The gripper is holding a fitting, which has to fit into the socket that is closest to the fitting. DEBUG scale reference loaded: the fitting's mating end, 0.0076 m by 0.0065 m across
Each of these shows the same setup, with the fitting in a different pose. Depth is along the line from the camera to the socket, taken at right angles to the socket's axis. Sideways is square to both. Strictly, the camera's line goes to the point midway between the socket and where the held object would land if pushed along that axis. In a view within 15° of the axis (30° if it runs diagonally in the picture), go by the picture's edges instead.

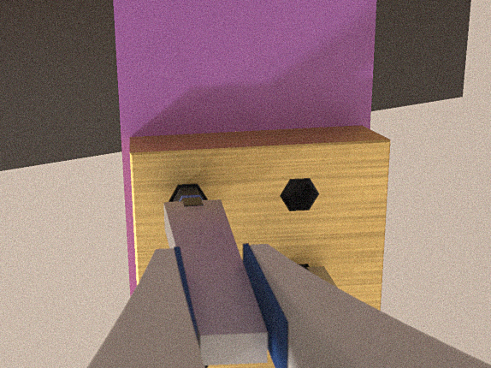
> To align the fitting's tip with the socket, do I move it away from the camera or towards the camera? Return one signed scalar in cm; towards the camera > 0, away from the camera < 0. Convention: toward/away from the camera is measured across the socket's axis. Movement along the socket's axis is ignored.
0.0
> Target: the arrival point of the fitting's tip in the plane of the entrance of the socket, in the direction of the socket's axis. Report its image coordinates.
[188, 200]

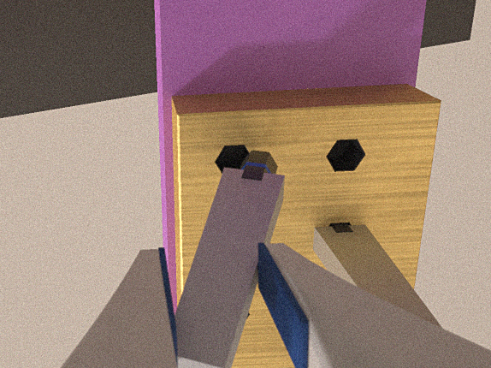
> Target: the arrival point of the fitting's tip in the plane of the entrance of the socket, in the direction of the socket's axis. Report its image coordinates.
[254, 153]

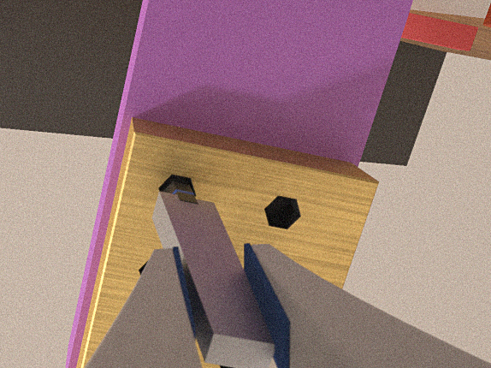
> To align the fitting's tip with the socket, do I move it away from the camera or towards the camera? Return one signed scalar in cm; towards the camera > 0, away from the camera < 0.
0.0
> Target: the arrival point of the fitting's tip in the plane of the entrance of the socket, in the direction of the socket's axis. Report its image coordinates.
[176, 192]
